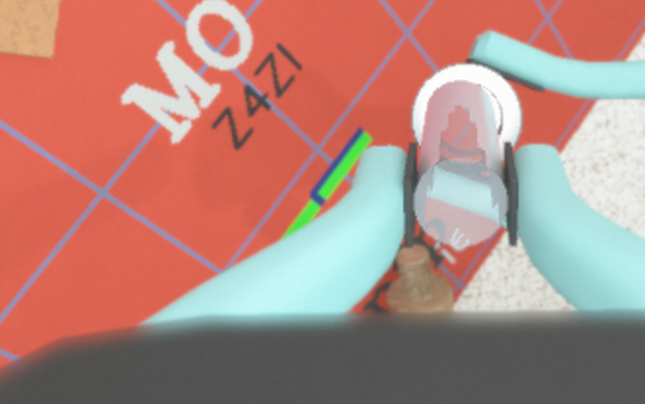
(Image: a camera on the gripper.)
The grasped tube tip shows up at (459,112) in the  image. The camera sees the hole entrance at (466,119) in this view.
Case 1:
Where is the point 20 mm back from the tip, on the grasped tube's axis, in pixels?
(460,143)
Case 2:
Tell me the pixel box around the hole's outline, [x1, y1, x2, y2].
[429, 81, 503, 156]
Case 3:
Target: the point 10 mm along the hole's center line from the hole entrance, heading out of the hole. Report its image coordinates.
(466,121)
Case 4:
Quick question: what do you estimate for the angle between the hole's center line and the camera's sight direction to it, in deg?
1.6
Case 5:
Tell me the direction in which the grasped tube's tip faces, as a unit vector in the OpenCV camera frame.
[-0.02, -0.38, 0.93]
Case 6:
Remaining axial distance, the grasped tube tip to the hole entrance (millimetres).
Hard to tell from nearly end-on: probably 5 to 25 mm. A look from the side would help.
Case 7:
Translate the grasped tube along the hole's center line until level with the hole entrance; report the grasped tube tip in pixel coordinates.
(460,111)
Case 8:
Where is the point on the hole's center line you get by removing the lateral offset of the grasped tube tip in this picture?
(466,121)
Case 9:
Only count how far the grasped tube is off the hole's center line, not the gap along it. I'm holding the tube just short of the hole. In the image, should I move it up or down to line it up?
down
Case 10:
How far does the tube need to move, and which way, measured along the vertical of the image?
1.7 mm toward the bottom
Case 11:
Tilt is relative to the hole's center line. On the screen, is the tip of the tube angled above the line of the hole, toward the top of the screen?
Yes
